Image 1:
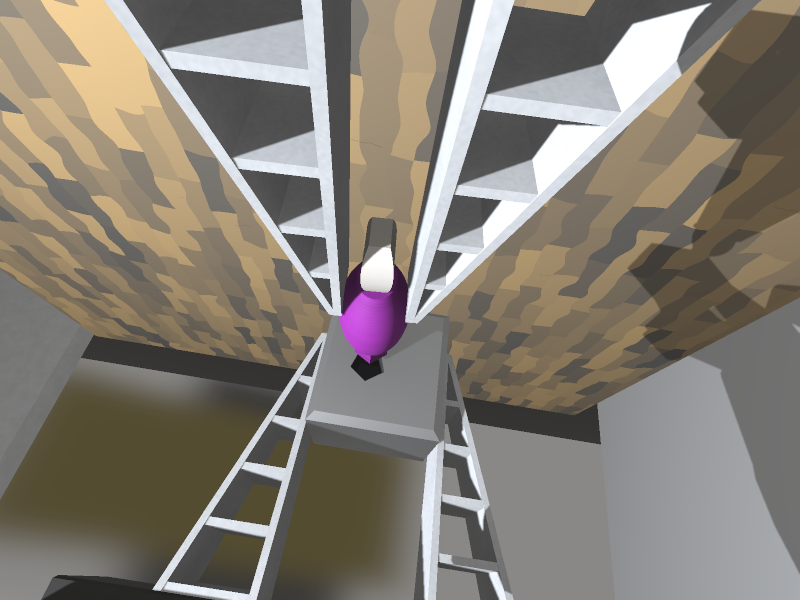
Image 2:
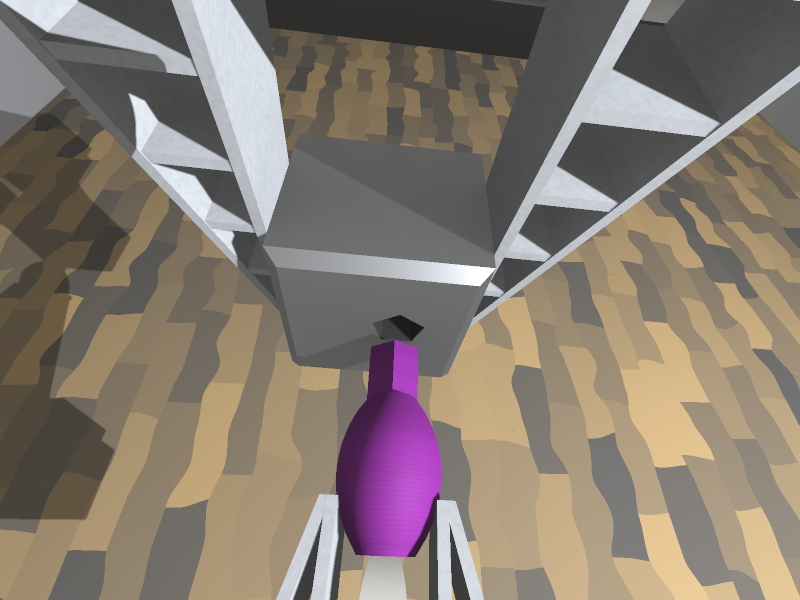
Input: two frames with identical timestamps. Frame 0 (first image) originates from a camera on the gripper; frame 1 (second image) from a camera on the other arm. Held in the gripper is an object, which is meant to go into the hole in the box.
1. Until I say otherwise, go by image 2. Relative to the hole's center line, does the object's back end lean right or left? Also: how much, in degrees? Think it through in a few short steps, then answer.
Tip at [394, 350]
30 mm back along its center line: [385, 546]
If it were straight, that would be at [383, 545]
The difference has a component of 2.5 px right
At about 7.24 px/mm, that's 2.5 / 7.24 = 0.3 mm
Its back end leans asin(0.3 / 30) = 1° that way, so its tip points left
Answer: Right, 1°

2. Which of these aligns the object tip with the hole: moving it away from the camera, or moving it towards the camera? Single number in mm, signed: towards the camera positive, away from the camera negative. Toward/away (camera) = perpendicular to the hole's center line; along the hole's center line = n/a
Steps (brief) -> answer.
Image 2: tip at [394, 350], hole at [397, 329]
Image 1: tip at [371, 349], hole at [368, 364]
Let g be the gap along the axis, d the offset away from image 2's camera, and s the offset to the right in image 2
s ≈ -0.4 mm
In image 2 it looks 3.7 mm out along the axis: 0.85 g + 0.52 d = 3.7
In image 1 it looks 3.9 mm out along the axis: 0.38 g + 0.93 d + 0.02 s = 3.9
Solving: g = 2.4 mm, d = 3.2 mm
Answer: 3.2

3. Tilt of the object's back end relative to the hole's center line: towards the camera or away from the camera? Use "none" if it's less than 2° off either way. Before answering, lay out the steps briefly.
If it were straight, the object would be seen about 62° from end-on
It's seen about 65° from end-on
Its back end leans 65 - 62 = 3° away from the camera, so its tip points towards the camera
Answer: Away
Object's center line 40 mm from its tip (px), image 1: [379, 248]
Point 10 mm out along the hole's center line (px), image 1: [369, 348]
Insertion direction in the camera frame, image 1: [-0.10, 0.52, 0.85]
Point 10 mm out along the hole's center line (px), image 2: [394, 382]
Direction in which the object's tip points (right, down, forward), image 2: [0.03, -0.85, 0.53]
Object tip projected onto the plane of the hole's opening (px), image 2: [395, 338]
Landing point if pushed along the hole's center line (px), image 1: [370, 353]

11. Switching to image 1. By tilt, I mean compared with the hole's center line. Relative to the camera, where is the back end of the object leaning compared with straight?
Away from the camera
